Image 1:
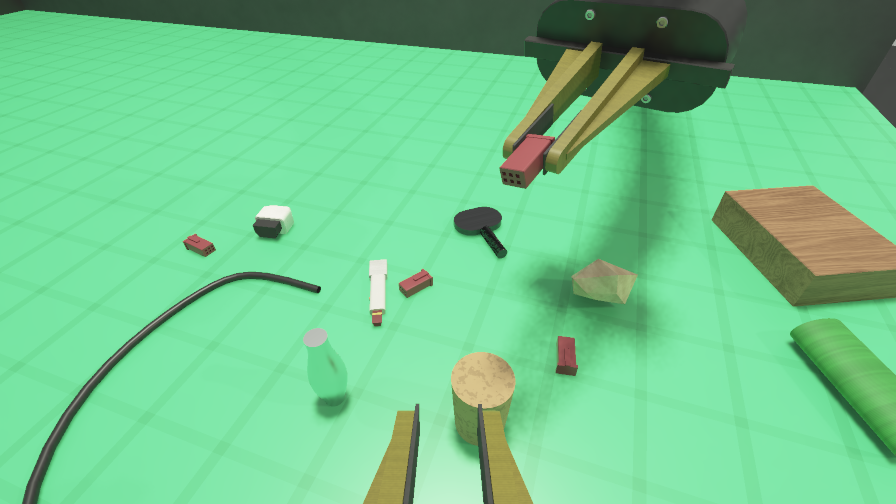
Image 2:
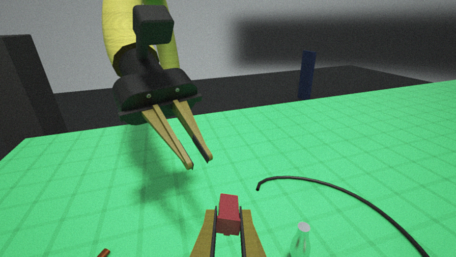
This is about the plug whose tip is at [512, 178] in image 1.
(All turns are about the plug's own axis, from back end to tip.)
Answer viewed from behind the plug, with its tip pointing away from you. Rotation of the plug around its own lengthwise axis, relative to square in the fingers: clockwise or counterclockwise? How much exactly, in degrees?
Clockwise, 9 degrees
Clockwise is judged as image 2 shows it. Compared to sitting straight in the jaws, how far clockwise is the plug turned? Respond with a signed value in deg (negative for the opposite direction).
+9
